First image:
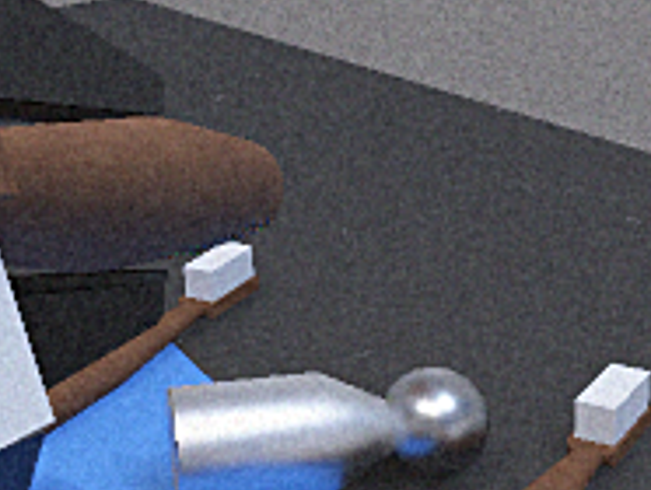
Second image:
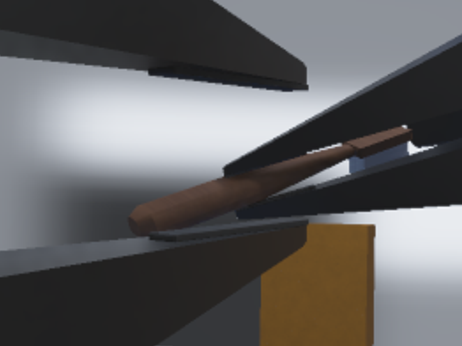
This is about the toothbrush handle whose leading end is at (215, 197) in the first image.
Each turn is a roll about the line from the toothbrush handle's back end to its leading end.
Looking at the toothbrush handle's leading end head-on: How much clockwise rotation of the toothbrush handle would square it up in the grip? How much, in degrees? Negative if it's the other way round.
-19
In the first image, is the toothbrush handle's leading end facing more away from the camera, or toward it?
Away
